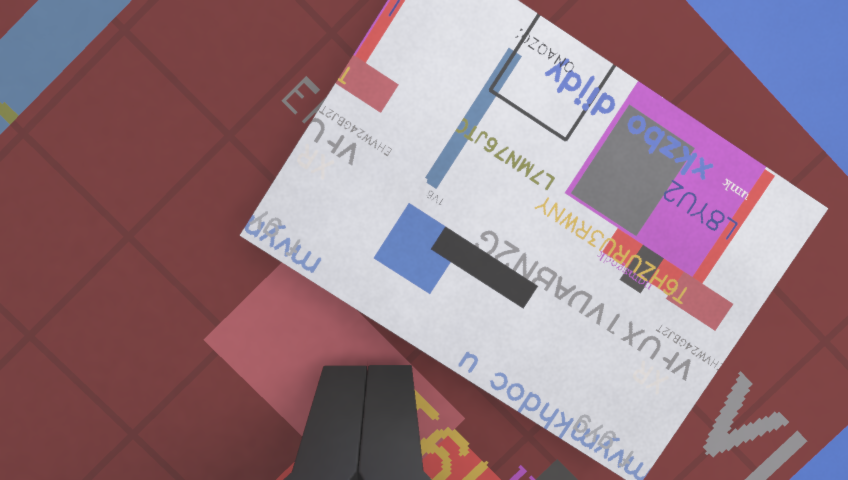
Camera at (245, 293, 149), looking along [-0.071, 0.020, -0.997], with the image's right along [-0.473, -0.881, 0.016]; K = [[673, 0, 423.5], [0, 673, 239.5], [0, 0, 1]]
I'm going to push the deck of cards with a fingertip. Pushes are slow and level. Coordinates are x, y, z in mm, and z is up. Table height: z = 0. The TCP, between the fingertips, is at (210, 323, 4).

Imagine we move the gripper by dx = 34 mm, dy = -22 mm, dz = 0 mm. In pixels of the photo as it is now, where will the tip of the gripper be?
(384, 210)

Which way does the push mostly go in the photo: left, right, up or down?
up

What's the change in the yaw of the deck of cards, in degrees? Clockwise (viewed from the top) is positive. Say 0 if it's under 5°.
29
